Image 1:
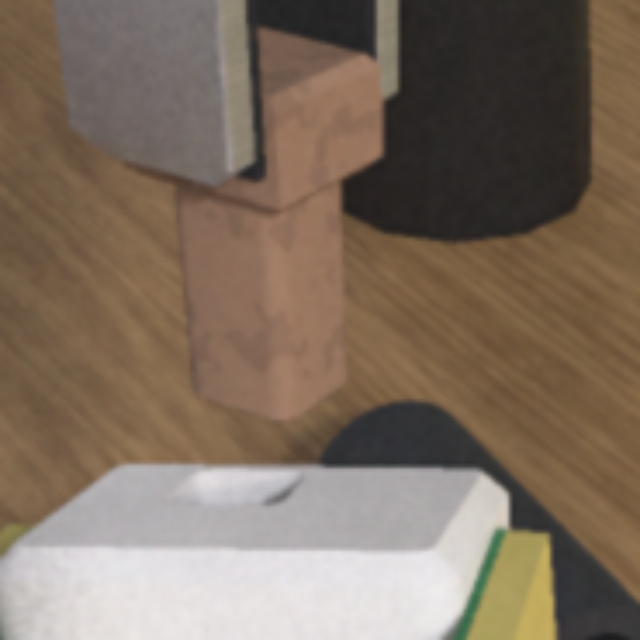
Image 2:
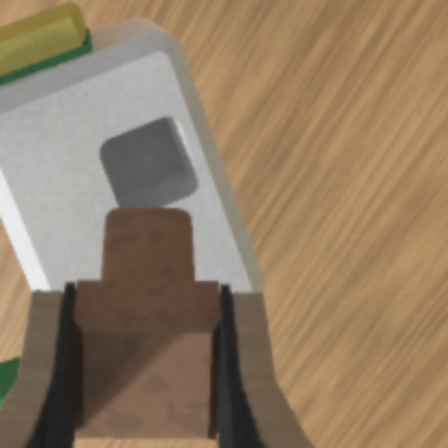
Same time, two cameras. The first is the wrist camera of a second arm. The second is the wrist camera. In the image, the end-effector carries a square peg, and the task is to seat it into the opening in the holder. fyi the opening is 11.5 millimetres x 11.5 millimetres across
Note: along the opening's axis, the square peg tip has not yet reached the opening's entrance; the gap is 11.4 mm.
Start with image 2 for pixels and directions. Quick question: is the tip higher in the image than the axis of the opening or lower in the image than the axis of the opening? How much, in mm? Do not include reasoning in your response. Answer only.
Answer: lower, 7.2 mm
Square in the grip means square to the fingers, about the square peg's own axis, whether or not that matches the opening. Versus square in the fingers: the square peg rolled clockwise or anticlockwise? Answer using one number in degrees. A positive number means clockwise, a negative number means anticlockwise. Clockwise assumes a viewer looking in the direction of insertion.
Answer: 0
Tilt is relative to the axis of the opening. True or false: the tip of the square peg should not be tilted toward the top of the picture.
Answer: True
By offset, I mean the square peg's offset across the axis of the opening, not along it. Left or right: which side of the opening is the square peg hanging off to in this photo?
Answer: left
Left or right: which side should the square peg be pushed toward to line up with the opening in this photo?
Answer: right
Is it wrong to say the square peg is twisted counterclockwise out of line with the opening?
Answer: Yes
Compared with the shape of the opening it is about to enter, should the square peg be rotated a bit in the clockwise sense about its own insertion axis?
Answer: No
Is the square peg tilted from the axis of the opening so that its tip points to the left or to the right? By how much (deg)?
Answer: right, 11°
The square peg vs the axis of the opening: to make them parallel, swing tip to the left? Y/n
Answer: yes
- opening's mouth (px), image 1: [236, 487]
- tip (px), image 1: [271, 386]
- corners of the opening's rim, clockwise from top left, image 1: [156, 504], [197, 469], [312, 471], [278, 506]
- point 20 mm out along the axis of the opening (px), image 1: [214, 284]
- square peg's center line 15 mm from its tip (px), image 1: [261, 237]
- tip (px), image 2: [148, 245]
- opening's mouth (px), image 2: [150, 167]
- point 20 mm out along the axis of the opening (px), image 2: [182, 207]
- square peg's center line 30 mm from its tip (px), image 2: [146, 379]
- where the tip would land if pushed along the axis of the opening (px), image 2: [132, 220]
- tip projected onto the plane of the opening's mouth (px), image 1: [283, 503]
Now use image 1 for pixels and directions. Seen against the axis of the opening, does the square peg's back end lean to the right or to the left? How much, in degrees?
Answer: right, 2°
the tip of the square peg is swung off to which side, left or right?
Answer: left
